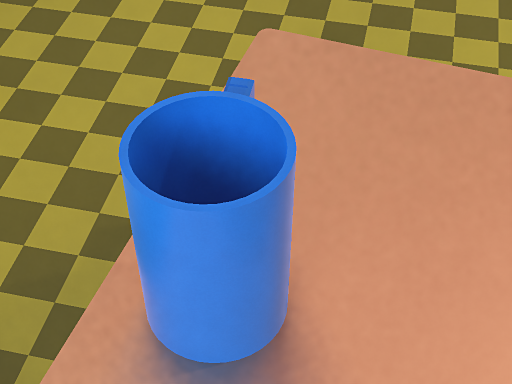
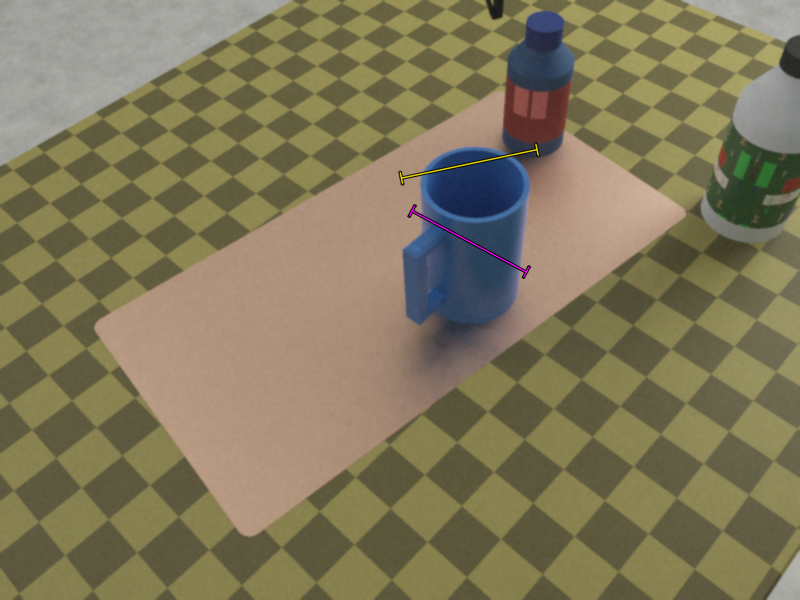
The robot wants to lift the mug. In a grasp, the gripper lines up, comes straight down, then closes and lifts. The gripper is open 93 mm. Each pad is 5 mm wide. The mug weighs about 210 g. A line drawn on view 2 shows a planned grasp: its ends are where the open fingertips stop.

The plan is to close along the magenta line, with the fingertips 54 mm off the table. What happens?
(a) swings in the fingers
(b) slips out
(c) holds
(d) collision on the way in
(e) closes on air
c
